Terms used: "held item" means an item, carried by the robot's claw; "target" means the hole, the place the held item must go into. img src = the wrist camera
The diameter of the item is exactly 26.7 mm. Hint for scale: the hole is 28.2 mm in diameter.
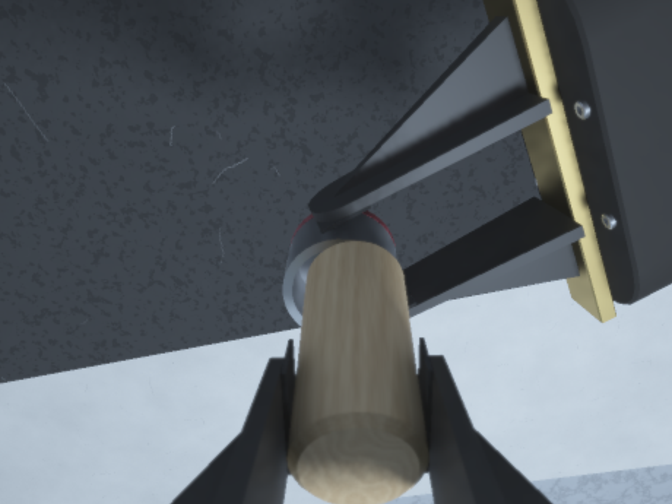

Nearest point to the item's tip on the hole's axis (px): (341, 295)

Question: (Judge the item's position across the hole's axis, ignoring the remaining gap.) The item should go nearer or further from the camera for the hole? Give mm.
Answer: Further, 5.1 mm.

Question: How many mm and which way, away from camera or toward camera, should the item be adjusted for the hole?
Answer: 5.1 mm away from the camera.
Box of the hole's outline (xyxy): [292, 248, 391, 333]
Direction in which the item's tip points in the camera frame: [-0.02, -0.59, 0.80]

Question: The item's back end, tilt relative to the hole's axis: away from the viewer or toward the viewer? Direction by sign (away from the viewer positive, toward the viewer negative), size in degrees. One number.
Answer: +3

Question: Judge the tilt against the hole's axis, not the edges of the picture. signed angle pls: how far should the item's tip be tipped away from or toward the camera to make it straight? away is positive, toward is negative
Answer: +3°
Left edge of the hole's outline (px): (292, 292)
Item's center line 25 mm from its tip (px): (356, 336)
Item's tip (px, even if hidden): (355, 280)
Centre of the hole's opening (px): (341, 292)
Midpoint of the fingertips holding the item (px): (357, 386)
